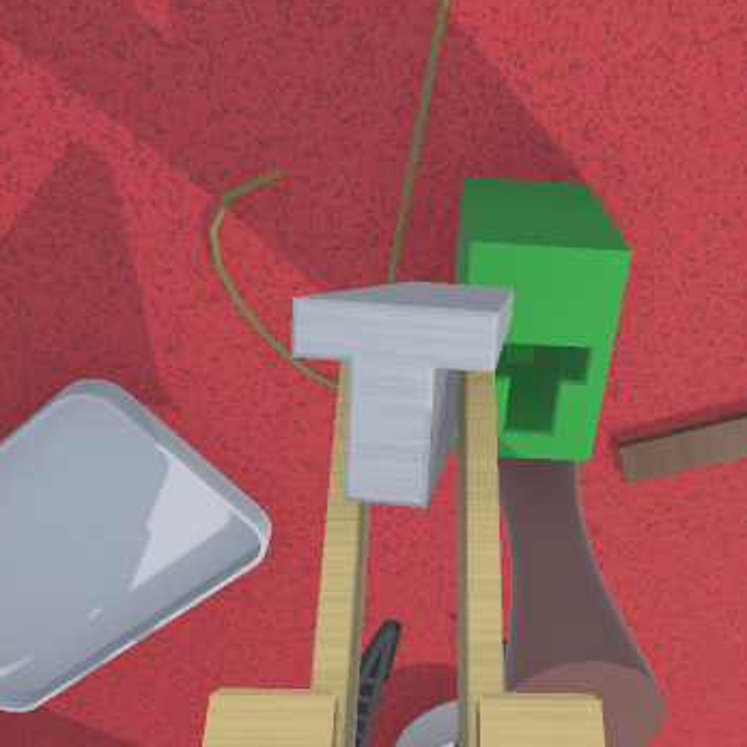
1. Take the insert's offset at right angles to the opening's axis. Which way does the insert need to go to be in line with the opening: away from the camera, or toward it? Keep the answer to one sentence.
It needs to go away from the camera.

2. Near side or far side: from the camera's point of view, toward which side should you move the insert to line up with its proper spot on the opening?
Far side

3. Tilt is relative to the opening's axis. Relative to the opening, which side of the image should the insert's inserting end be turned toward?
Left

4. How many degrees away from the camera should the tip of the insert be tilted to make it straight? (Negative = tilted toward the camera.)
-22°

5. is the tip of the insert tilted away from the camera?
yes

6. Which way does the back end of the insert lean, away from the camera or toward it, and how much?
Toward the camera, 22 degrees.

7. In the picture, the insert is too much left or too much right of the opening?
Too much left

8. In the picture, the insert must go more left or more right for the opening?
More right

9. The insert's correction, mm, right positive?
18.3 mm
